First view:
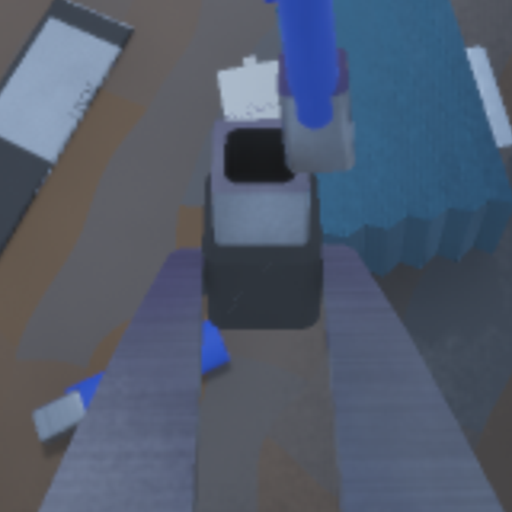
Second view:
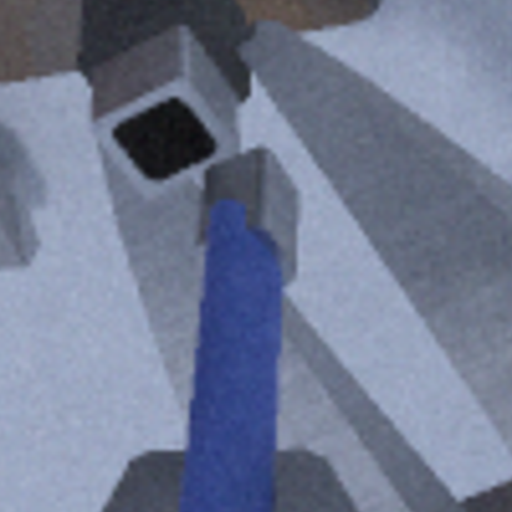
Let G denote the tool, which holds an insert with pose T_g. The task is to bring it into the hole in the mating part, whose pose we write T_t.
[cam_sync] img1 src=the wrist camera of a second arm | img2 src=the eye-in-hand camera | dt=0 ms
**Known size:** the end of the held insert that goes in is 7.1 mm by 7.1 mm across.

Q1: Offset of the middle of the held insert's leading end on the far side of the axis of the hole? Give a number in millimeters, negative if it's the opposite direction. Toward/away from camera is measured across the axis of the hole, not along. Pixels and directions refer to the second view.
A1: 1
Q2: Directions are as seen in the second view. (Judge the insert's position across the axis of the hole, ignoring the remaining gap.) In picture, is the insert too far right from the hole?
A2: Yes
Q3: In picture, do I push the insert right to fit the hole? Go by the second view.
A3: No
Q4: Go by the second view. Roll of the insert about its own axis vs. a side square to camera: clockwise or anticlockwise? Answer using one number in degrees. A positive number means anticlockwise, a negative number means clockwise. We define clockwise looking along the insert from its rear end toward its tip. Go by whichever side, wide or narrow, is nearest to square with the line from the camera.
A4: 30.9
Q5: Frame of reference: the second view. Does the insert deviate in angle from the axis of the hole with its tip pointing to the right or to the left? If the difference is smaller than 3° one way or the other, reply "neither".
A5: right
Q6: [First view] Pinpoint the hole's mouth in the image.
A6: (260, 155)
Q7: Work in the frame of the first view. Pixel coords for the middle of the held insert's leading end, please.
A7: (320, 148)
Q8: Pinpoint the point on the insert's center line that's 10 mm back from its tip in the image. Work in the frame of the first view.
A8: (313, 77)
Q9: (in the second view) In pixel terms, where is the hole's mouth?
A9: (165, 140)
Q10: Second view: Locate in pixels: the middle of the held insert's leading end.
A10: (251, 181)
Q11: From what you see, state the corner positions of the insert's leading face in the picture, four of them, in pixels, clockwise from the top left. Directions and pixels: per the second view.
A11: (198, 167), (268, 140), (303, 196), (235, 221)
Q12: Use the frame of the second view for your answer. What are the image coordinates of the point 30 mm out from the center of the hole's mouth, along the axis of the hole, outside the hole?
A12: (167, 380)
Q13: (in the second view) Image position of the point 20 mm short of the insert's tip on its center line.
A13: (239, 344)
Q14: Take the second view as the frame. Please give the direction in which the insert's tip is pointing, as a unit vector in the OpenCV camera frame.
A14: [0.08, -0.51, 0.85]
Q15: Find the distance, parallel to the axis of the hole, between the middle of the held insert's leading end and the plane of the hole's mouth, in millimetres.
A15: 6 mm
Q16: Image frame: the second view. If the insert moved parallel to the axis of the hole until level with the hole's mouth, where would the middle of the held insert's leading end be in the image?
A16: (248, 141)
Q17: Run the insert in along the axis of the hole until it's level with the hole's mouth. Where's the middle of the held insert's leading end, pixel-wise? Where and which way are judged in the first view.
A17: (320, 184)
